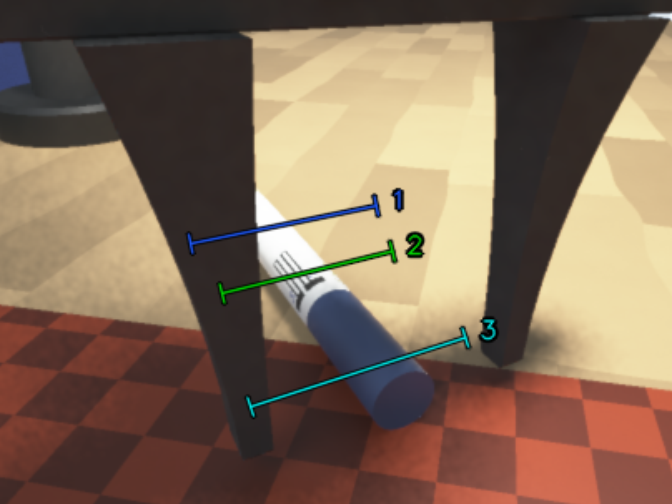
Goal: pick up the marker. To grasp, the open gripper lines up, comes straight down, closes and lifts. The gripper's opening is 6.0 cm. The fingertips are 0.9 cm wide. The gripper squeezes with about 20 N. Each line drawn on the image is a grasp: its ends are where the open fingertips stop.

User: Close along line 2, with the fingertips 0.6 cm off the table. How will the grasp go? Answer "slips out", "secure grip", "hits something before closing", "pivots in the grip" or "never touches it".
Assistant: secure grip
